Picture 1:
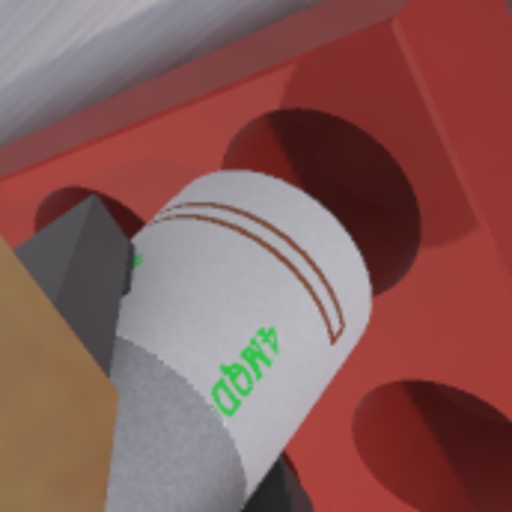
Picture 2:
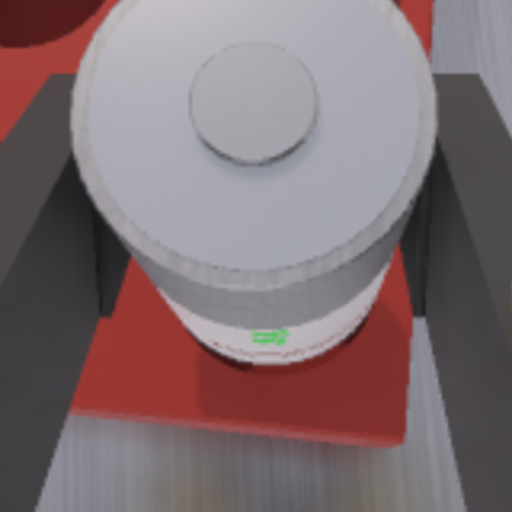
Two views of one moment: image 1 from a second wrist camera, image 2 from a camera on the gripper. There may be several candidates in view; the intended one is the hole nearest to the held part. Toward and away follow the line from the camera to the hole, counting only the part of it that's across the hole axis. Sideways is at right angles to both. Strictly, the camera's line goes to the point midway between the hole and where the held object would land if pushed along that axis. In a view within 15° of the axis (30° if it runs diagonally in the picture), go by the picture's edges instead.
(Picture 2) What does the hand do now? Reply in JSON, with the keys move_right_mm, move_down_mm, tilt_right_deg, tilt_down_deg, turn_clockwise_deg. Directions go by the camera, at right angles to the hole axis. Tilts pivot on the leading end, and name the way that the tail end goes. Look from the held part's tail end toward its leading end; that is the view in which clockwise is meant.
{"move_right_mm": 0.0, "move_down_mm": -0.4, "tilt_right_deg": 0, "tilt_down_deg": 0, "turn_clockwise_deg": 0}
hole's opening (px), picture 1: (315, 210)
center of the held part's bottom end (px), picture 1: (264, 271)
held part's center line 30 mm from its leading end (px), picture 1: (151, 404)
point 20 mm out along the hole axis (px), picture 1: (253, 283)
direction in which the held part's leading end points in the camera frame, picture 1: [0.53, -0.61, 0.58]
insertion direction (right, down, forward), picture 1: [0.53, -0.61, 0.58]
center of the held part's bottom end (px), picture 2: (272, 248)
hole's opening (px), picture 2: (274, 268)
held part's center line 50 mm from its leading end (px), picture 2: (258, 143)
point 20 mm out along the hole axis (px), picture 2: (271, 241)
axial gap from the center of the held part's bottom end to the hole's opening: 17.2 mm
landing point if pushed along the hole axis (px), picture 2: (274, 271)
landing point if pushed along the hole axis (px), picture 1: (317, 209)

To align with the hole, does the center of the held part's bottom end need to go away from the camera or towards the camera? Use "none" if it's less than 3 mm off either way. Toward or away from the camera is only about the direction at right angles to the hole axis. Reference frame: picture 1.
none
